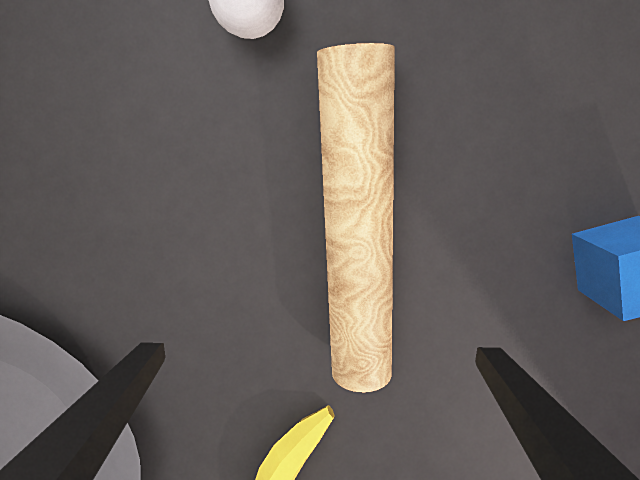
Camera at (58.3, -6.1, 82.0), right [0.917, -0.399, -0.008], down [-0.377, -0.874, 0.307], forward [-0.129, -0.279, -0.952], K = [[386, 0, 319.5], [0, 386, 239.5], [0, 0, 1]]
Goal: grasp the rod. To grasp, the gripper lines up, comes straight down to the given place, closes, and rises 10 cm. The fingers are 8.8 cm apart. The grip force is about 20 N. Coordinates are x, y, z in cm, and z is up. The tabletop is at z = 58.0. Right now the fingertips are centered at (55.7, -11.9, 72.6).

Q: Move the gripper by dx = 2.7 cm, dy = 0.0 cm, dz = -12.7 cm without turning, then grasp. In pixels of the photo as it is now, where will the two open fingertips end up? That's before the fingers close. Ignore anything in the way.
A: (288, 208) and (438, 210)

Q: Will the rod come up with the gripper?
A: Yes.

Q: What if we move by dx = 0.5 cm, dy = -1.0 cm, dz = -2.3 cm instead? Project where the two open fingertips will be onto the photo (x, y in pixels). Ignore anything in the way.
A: (218, 328) and (474, 332)

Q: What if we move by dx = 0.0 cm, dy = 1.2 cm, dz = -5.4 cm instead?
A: (202, 250) and (417, 253)
